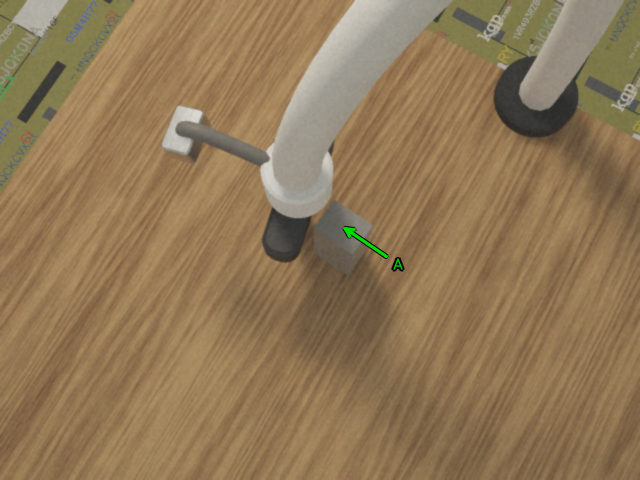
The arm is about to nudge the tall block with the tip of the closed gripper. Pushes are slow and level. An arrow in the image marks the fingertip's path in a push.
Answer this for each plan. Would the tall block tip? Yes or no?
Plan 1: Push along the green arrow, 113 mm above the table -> Yes
